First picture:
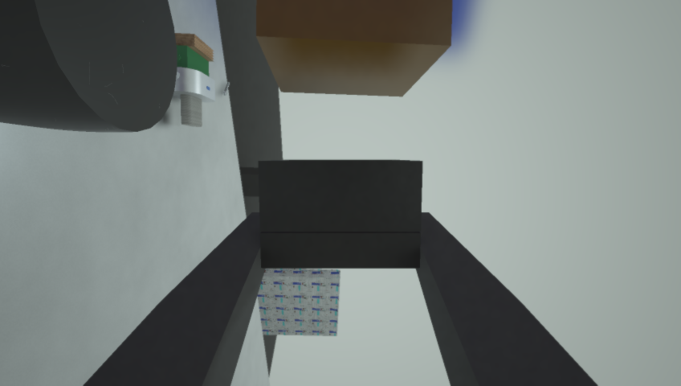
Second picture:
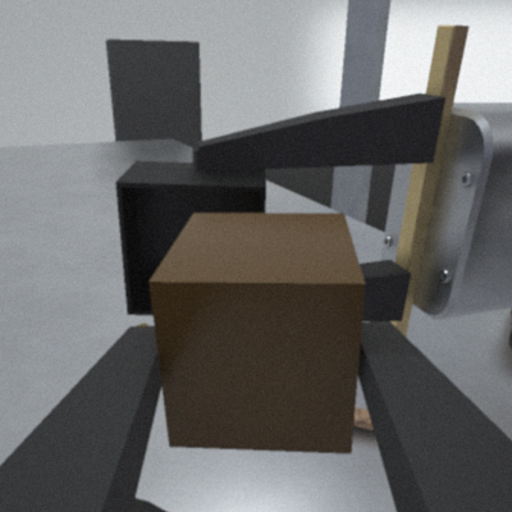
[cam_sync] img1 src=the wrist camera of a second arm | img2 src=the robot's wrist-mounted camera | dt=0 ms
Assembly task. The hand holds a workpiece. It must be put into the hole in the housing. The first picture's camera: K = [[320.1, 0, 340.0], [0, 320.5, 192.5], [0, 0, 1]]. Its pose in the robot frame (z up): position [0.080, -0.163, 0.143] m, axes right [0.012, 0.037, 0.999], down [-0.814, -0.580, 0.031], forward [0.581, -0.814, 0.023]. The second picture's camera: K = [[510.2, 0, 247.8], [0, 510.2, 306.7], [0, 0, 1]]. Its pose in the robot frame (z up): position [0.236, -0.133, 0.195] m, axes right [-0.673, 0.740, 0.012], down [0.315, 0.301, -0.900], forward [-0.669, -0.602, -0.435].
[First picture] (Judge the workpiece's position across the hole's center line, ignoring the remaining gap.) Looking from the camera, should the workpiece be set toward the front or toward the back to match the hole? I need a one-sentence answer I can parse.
It should be set toward the back.

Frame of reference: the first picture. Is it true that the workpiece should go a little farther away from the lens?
Yes

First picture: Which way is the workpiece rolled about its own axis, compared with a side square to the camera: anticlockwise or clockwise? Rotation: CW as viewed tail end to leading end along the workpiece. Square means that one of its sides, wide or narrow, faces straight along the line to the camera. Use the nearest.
Anticlockwise

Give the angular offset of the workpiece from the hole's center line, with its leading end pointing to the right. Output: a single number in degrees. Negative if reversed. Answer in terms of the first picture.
-1

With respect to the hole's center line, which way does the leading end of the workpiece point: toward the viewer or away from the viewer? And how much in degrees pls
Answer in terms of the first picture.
4° toward

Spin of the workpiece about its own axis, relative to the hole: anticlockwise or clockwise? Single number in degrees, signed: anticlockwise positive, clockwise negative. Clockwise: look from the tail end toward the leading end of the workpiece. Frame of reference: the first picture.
+3
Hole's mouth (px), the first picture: (340, 160)
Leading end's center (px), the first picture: (347, 74)
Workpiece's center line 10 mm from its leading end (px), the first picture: (348, 30)
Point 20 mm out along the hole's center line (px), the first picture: (340, 92)
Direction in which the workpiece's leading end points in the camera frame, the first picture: [-0.02, 1.00, 0.03]
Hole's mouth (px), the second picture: (192, 255)
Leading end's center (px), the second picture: (268, 282)
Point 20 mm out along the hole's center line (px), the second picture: (184, 285)
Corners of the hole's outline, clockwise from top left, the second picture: (120, 187), (261, 192), (255, 315), (131, 311)
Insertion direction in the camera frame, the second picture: [0.01, -0.47, 0.89]
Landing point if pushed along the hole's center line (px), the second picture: (266, 252)
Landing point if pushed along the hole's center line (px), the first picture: (347, 160)
